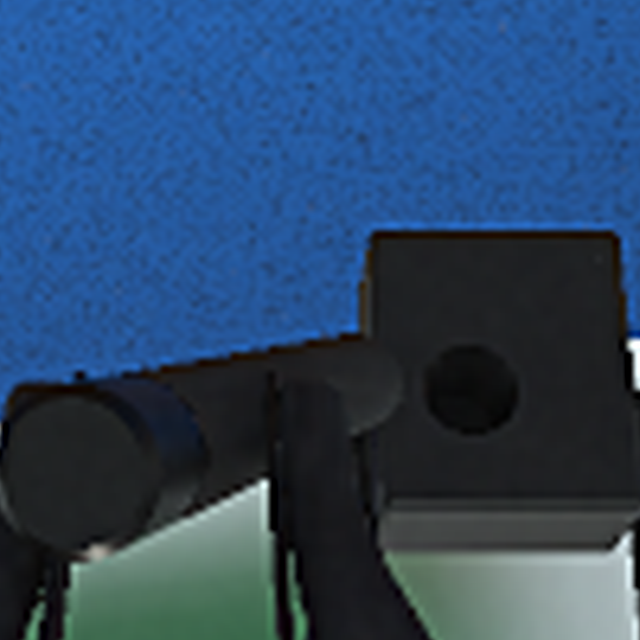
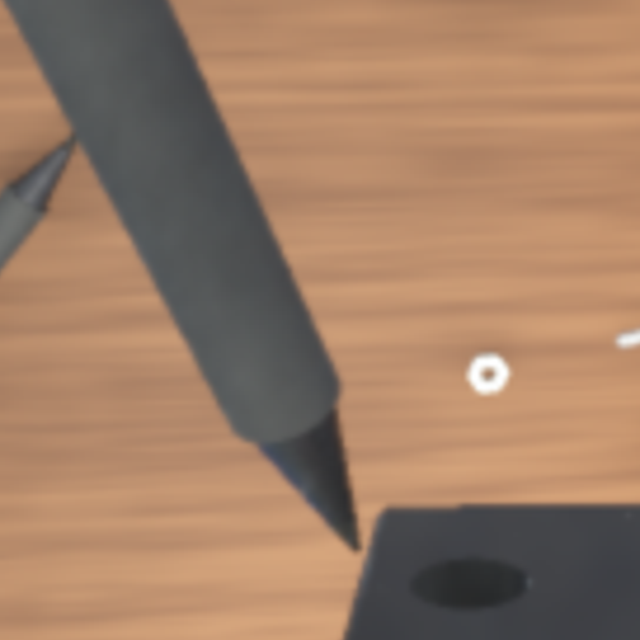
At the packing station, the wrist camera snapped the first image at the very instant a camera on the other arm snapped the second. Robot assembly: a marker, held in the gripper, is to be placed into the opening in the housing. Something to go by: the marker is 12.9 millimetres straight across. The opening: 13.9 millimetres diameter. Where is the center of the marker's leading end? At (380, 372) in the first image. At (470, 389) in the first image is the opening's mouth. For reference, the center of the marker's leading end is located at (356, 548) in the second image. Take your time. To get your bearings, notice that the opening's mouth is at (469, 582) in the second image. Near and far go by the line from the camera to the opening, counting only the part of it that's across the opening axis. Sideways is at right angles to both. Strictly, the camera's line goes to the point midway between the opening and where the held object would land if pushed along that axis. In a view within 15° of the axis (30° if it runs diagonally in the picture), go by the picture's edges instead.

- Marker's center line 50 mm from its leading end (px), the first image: (316, 393)
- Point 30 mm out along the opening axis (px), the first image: (498, 317)
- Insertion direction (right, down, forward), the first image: [0.06, 0.43, 0.90]
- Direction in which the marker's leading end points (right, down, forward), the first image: [0.30, 0.06, 0.95]
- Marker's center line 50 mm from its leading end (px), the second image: (182, 193)
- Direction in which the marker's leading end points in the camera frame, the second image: [0.29, 0.72, 0.63]
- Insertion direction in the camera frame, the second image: [0.03, 0.94, 0.34]
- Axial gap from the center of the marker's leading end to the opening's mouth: 4 mm
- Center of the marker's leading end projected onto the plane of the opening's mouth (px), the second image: (358, 579)
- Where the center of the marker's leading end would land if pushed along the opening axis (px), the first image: (378, 381)
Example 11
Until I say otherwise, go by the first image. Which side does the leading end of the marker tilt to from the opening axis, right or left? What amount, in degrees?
Right, 6°
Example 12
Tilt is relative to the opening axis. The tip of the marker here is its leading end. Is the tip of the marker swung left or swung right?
It's swung right.
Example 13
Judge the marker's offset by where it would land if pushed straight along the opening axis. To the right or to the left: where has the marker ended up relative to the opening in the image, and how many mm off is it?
To the left, 13 mm
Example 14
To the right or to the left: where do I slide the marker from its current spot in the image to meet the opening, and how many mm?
To the right, 13 mm
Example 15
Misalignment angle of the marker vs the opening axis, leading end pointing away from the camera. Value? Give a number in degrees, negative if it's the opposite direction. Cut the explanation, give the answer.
+25
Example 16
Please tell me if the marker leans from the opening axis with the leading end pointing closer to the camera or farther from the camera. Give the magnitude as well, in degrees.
Farther, 25°
